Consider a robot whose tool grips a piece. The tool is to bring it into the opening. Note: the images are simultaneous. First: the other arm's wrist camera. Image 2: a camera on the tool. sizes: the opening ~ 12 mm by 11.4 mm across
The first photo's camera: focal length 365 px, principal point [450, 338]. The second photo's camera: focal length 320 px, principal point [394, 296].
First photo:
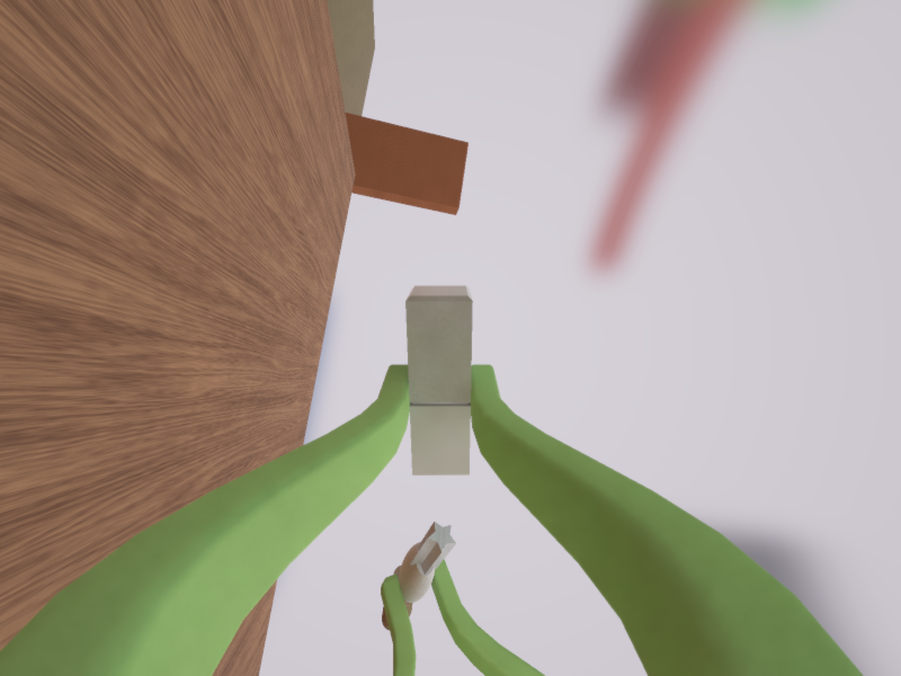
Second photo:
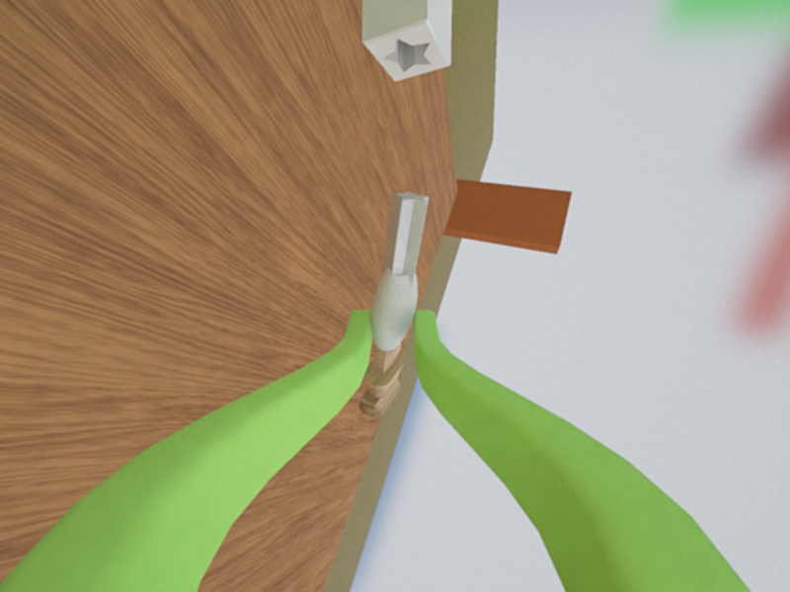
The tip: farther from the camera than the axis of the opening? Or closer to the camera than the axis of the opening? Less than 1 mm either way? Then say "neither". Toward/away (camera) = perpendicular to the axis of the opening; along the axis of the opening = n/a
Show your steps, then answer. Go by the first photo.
The first photo: tip at [442, 535], opening at [441, 457]
The second photo: tip at [411, 196], opening at [408, 56]
Let g be the gap along the axis, d the offset away from the first photo's camera, and s the offset to the right in the first photo
s ≈ 0.1 mm
In the first photo it looks 23.5 mm out along the axis: 0.81 g - 0.59 d = 23.5
In the second photo it looks 27.5 mm out along the axis: 0.84 g + 0.5 d - 0.21 s = 27.5
Solving: g = 31.1 mm, d = 2.8 mm
So: Farther
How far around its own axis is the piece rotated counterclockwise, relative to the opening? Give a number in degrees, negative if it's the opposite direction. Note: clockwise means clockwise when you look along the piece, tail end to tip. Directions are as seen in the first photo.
-1
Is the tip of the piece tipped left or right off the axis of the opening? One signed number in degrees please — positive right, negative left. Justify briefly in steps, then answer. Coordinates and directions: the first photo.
Tip at [442, 535]
50 mm back along its center line: [405, 587]
If it were straight, that would be at [443, 644]
The difference has a component of 39.2 px left
At about 2.64 px/mm, that's 39.2 / 2.64 = 14.8 mm
Its tail end leans asin(14.8 / 50) = 17° that way, so its tip points right
So: +17
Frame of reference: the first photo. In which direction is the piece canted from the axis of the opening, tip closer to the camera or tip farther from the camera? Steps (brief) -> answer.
Tip at [442, 535]
50 mm back along its center line: [405, 587]
If it were straight, that would be at [443, 644]
The difference has a component of 47.5 px farther from the camera
At about 2.71 px/mm, that's 47.5 / 2.71 = 17.5 mm
Its tail end leans asin(17.5 / 50) = 20° that way, so its tip points closer to the camera
So: Closer
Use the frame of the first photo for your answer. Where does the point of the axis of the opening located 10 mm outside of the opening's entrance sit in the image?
[441, 486]
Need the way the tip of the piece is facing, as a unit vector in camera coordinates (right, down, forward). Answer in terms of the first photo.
[0.31, -0.74, -0.60]
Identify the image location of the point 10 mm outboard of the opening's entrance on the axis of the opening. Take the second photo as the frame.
[408, 101]
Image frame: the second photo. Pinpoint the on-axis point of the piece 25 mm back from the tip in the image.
[397, 285]
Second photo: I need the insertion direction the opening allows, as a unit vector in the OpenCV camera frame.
[0.01, -1.00, -0.07]
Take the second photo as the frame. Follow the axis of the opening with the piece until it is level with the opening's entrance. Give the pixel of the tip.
[413, 62]
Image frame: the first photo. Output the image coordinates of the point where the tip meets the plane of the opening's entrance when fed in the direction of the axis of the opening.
[441, 452]
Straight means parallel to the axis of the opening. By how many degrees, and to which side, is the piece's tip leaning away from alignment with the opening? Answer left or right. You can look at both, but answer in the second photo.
8 degrees, right
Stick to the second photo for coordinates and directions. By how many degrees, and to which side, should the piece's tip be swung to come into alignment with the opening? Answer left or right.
8 degrees, left
